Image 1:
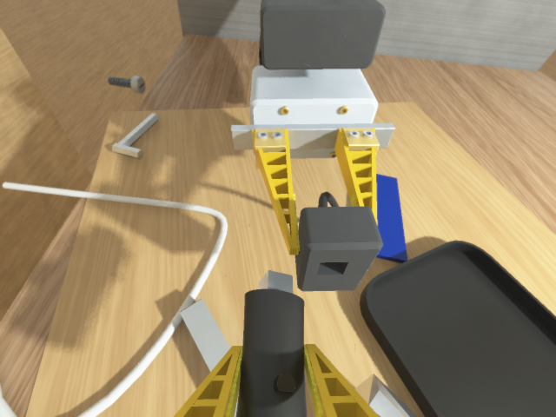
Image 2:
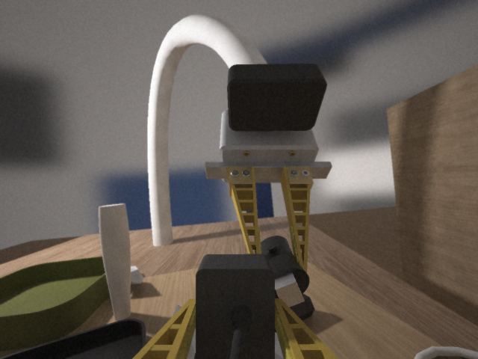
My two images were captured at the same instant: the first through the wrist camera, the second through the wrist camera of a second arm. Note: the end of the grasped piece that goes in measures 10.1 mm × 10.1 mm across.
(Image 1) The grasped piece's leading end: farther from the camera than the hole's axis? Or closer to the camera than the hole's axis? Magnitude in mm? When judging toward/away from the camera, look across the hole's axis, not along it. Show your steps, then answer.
Image 1: tip at [275, 278], hole at [332, 268]
Image 2: tip at [290, 295], hole at [240, 290]
Let g be the gap along the axis, d the offset away from image 1's camera, and s the offset to the right in image 1
s ≈ -22.5 mm
In image 1 it looks 0.7 mm out along the axis: 0.9 g + 0.42 d + 0.05 s = 0.7
In image 2 it looks -3.1 mm out along the axis: 0.44 g - 0.88 d + 0.16 s = -3.1
Solving: g = 1.9 mm, d = 0.4 mm
So: Farther, 0.4 mm
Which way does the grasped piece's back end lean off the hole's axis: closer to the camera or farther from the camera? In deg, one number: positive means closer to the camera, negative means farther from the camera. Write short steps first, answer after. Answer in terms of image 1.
Tip at [275, 278]
30 mm back along its center line: [273, 364]
If it were straight, that would be at [277, 365]
The difference has a component of 1.2 px closer to the camera
At about 0.63 px/mm, that's 1.2 / 0.63 = 1.9 mm
Its back end leans asin(1.9 / 30) = 4° that way, so its tip points farther from the camera
So: +4
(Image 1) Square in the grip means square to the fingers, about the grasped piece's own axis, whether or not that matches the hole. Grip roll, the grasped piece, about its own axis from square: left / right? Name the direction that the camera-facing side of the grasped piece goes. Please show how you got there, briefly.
Across its tip, its midline runs from [264, 275] to [286, 280]
Square in the fingers, that would run from [263, 277] to [287, 278]
So it's rolled about 24° right
So: Right
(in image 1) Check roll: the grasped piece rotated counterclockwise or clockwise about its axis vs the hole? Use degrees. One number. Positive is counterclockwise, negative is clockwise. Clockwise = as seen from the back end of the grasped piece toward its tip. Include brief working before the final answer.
Across its tip, its midline runs from [264, 275] to [286, 280]
Matched to the hole, that would run from [263, 277] to [287, 278]
So it's rolled about 23° clockwise
So: -23
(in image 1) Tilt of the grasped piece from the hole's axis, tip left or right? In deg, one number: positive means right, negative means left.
+2
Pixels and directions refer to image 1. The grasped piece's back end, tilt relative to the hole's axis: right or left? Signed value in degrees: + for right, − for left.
-2
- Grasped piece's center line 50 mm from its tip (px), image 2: [274, 253]
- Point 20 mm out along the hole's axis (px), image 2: [239, 271]
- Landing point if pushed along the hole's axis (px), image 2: [291, 297]
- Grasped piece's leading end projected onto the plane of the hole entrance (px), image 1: [275, 273]
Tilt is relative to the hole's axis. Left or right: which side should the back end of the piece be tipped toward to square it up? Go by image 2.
Left
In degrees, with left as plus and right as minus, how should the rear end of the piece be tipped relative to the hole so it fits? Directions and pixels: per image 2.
+3°
